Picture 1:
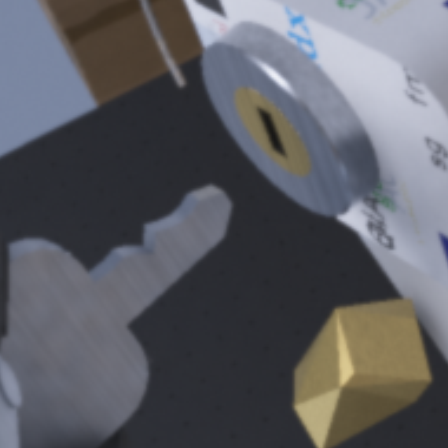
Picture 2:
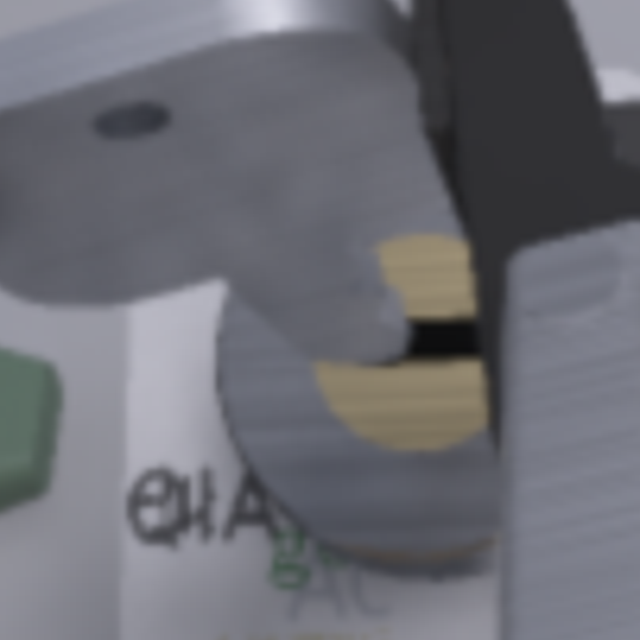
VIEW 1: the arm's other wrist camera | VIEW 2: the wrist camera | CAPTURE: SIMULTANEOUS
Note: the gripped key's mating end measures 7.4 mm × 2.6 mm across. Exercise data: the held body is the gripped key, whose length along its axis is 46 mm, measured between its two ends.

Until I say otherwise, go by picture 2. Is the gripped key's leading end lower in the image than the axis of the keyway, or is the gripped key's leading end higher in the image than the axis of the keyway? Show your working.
Tip at (380, 338), keyway at (419, 341)
Gap along the axis ≈ 10.8 mm
Pushed straight in, it lands at (421, 394)
Its miss has a component of 52.8 px down in the image
Scale that way ≈ 16.25 px/mm
Offset = 52.8 / 16.25 = 3.2 mm
=> lower

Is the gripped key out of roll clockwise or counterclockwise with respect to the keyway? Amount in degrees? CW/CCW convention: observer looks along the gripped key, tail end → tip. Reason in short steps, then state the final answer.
Across its tip, its midline runs from (363, 343) to (398, 333)
Matched to the keyway, that would run from (362, 340) to (399, 337)
So it's rolled about 11° counterclockwise
=> counterclockwise, 11°

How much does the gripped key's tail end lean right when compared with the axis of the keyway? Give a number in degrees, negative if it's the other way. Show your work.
Tip at (380, 338)
30 mm back along its center line: (200, 160)
If it were straight, that would be at (247, 156)
The difference has a component of 47.1 px left
At about 18.89 px/mm, that's 47.1 / 18.89 = 2.5 mm
Its tail end leans asin(2.5 / 30) = 5° that way, so its tip points right
=> -5

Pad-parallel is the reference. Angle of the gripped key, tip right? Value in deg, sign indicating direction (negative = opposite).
+4
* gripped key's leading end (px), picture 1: (221, 194)
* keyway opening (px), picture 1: (272, 131)
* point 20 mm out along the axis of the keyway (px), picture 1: (147, 230)
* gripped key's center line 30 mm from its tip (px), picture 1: (33, 364)
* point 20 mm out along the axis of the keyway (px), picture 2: (341, 231)
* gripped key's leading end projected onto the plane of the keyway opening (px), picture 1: (289, 141)

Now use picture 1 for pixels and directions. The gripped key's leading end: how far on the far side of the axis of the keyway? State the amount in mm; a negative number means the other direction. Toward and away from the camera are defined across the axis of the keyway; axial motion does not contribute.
-2.4

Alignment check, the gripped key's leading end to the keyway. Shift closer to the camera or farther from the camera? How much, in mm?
farther, 2.4 mm
